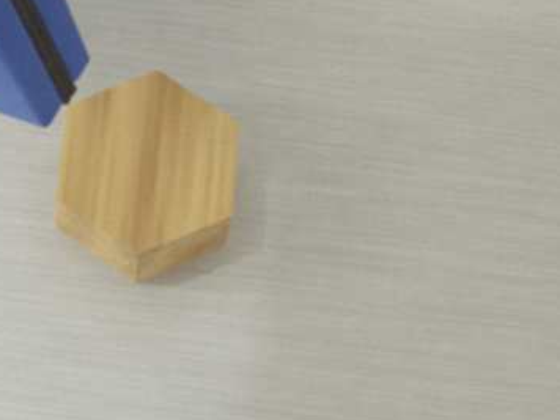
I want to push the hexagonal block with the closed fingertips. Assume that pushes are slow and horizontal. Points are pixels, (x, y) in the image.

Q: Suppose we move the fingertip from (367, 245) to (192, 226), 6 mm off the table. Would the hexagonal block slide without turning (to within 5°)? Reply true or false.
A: false
